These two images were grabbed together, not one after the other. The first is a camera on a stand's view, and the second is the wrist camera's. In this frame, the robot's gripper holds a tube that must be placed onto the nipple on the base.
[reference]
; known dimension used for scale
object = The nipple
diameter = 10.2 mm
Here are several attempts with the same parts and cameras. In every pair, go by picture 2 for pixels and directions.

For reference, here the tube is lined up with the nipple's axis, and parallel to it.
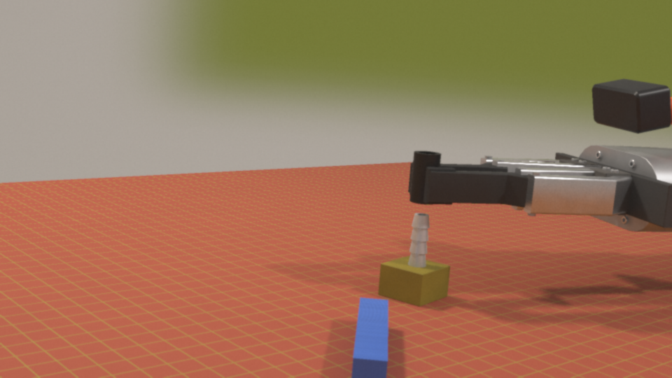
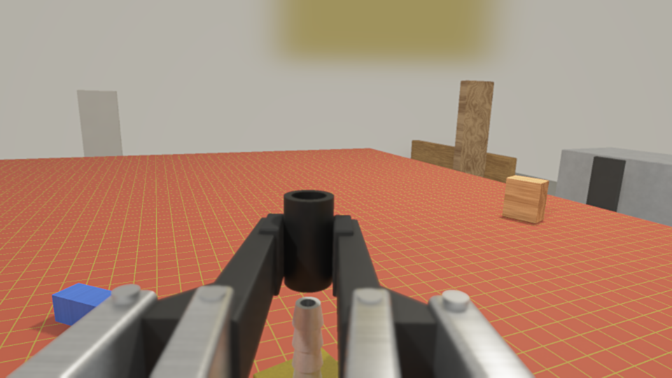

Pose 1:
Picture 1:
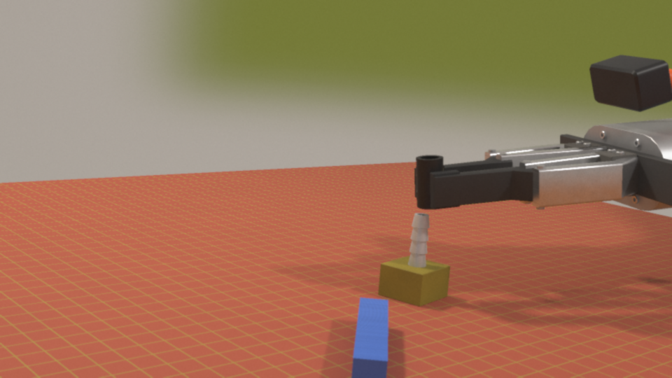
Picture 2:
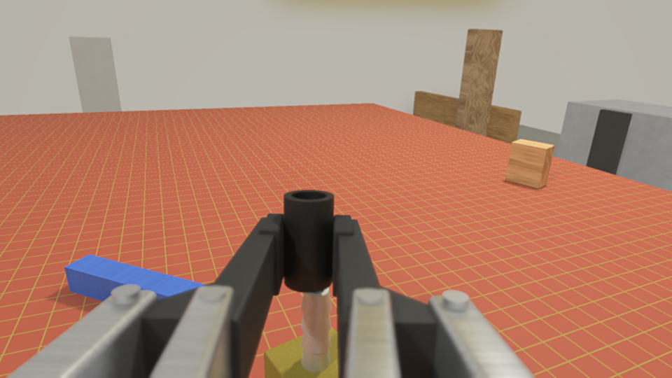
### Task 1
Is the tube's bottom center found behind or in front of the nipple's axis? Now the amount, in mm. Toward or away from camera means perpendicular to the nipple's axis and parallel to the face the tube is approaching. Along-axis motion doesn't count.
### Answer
In front, 4 mm
